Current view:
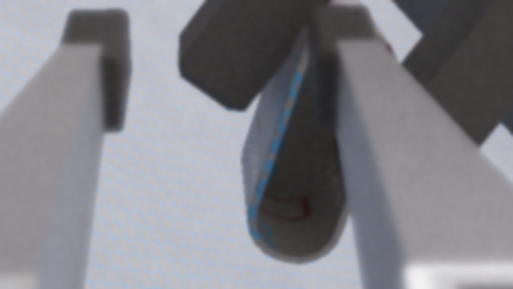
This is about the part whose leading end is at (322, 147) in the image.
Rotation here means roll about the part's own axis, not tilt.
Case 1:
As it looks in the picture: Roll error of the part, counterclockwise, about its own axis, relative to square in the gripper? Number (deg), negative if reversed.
+19

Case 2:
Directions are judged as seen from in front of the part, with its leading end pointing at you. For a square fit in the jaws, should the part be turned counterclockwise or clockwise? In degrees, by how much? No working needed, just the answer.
clockwise, 19°
